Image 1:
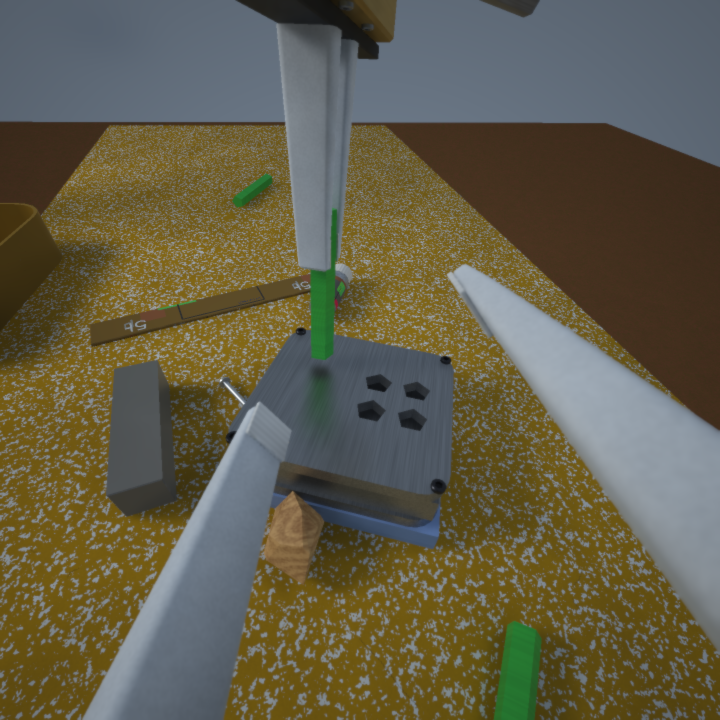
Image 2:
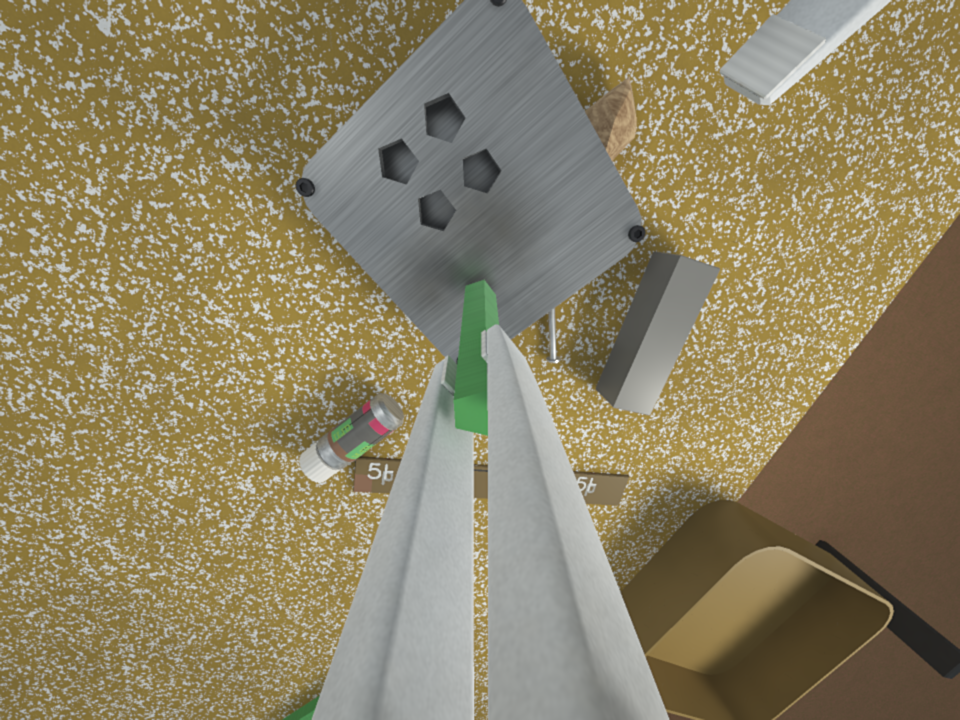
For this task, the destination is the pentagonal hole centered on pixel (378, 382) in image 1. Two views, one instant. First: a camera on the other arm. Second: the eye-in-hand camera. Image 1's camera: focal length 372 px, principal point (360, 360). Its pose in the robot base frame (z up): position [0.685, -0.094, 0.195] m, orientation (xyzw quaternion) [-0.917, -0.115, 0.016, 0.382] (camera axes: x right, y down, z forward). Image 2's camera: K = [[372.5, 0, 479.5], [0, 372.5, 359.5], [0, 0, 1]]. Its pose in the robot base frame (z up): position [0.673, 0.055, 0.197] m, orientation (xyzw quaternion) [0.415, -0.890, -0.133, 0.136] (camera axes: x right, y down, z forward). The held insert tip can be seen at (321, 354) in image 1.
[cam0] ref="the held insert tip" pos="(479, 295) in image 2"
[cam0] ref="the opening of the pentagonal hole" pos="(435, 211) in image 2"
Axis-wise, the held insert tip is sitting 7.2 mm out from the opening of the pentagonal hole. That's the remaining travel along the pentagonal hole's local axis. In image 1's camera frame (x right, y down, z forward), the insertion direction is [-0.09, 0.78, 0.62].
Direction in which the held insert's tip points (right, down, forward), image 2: [0.00, -0.50, 0.87]
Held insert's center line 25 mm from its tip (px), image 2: (479, 318)
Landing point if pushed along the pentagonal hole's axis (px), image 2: (478, 290)
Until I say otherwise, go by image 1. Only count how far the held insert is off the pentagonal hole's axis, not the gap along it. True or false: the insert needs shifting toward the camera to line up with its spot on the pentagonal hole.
True
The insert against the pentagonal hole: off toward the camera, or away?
away
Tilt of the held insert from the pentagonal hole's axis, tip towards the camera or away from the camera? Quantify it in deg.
5° towards
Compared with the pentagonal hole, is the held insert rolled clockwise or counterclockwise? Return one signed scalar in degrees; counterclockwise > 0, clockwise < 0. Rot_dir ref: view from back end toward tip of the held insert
-1
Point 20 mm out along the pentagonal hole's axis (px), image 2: (431, 214)
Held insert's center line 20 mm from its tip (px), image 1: (321, 324)
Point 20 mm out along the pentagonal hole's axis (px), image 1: (382, 355)
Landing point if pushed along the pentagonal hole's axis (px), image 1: (321, 363)
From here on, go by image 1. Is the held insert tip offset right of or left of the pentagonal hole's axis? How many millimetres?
34.8 mm left
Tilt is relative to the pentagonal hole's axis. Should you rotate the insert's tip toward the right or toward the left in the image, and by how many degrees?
Toward the left, 2°
